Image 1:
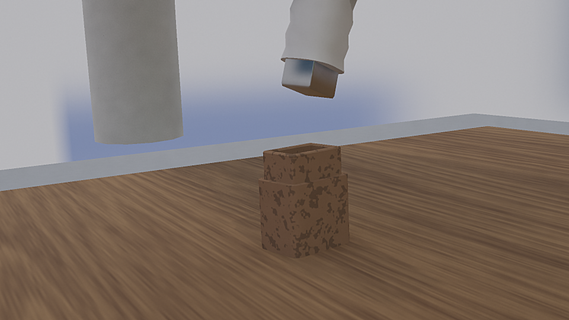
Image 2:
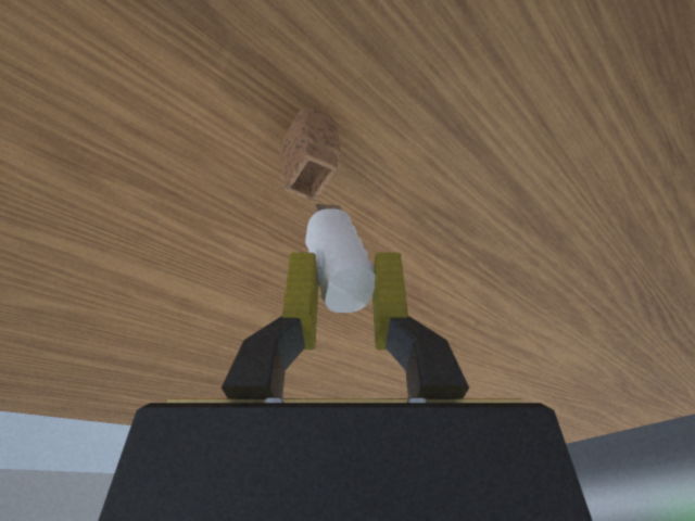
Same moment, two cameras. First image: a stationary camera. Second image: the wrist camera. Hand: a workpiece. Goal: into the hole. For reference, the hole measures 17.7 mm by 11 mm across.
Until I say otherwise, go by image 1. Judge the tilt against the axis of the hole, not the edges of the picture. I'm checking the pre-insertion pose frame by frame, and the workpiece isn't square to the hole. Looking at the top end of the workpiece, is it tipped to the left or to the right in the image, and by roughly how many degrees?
To the right, about 13°

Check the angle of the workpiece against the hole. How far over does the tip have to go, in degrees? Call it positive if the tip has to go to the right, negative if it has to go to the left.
+13°

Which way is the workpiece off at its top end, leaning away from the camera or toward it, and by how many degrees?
Away from the camera, 11°

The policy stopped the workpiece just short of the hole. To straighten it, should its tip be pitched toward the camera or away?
Its tip should be pitched away from the camera.

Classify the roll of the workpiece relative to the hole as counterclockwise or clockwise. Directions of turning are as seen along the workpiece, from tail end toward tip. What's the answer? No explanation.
Counterclockwise

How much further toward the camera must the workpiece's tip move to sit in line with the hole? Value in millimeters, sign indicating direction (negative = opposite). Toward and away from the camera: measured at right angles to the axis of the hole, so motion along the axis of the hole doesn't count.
-8

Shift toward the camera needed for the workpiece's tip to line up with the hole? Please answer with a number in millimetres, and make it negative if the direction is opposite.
-8

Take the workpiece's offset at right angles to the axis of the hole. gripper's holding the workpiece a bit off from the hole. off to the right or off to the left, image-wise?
to the right

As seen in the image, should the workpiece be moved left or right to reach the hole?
Left

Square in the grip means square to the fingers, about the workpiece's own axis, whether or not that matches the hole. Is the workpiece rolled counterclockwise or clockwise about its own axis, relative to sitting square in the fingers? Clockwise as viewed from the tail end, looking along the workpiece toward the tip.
Clockwise
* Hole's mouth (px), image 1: [302, 148]
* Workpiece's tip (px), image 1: [307, 92]
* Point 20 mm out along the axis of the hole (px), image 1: [299, 89]
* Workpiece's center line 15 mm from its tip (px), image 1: [316, 46]
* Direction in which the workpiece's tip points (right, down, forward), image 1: [-0.18, 0.98, -0.02]
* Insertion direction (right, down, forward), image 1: [0.05, 0.98, 0.17]
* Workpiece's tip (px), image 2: [324, 221]
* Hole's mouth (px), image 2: [310, 179]
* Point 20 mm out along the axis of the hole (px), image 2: [312, 212]
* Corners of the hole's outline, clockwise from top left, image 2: [309, 160], [331, 170], [312, 197], [290, 189]
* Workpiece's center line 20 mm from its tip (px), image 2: [334, 248]
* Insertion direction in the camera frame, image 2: [-0.09, -0.80, 0.60]
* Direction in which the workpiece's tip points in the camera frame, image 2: [-0.24, -0.60, 0.76]
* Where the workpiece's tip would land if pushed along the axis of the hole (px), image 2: [322, 190]
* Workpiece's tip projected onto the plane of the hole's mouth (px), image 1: [310, 151]
